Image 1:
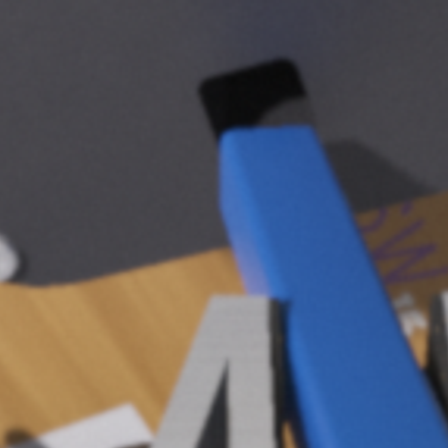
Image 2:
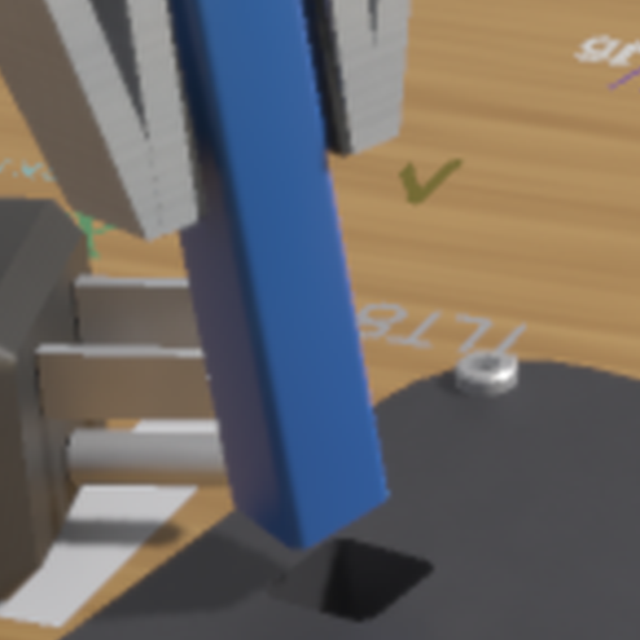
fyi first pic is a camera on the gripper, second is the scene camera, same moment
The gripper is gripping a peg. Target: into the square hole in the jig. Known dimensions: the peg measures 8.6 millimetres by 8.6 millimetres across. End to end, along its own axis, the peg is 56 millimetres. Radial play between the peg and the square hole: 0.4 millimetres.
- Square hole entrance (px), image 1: (258, 111)
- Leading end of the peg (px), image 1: (269, 172)
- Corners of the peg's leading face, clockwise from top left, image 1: (221, 131), (318, 125), (316, 212), (221, 218)
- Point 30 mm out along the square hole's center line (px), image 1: (254, 311)
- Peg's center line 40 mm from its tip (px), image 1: (362, 424)
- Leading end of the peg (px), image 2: (309, 497)
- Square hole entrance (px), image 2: (350, 579)
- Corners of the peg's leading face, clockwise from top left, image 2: (225, 500), (321, 442), (394, 495), (297, 555)
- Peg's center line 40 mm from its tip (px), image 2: (223, 41)
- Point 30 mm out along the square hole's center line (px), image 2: (318, 202)
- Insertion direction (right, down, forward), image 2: [0.01, 0.91, 0.42]
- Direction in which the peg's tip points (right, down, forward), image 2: [0.05, 0.80, 0.59]
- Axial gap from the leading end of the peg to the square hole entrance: 6 mm
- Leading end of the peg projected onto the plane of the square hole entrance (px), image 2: (316, 570)
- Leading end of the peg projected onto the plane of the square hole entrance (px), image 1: (269, 137)

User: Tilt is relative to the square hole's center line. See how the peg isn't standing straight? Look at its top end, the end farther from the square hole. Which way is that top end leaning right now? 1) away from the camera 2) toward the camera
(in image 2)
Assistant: 2

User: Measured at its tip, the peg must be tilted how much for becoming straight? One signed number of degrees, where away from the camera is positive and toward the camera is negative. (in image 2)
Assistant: -11°

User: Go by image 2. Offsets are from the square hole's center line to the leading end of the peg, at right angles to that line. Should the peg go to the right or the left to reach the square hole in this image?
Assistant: The right

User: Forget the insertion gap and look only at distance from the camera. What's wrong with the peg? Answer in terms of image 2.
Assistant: Too far from the camera.

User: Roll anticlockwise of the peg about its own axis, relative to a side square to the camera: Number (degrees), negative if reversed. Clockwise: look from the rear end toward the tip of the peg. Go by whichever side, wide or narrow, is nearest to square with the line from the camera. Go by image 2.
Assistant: 30

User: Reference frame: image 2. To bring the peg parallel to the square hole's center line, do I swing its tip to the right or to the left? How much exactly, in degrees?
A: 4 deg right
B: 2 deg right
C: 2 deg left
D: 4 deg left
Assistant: D

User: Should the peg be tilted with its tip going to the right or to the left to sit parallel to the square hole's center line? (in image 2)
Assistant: Left

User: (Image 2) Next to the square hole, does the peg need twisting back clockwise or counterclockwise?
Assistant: counterclockwise
